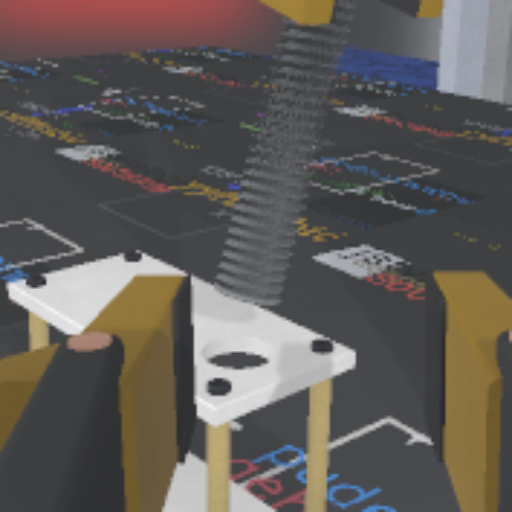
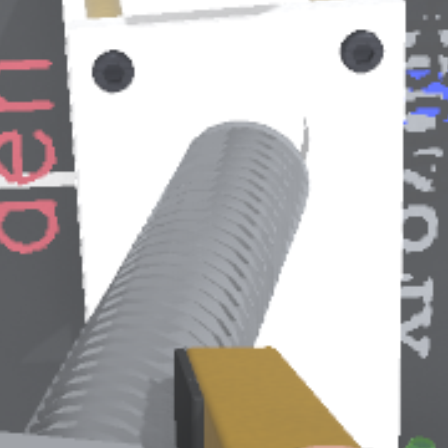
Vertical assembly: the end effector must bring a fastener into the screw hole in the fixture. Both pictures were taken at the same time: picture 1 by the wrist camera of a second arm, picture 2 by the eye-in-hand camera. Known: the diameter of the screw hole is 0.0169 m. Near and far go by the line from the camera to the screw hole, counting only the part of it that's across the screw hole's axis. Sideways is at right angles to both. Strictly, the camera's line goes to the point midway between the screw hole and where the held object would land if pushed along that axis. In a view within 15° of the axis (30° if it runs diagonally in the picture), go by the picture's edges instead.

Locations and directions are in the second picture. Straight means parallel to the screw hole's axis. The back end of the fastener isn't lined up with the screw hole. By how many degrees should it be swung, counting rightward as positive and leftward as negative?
+16°
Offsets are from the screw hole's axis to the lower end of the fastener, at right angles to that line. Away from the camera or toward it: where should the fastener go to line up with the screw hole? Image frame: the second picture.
Away from it
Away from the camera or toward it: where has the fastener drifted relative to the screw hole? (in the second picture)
Toward it
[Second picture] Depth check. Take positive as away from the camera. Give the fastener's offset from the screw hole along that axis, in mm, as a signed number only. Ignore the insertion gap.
-1.3
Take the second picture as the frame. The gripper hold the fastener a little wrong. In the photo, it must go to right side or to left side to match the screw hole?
Right side
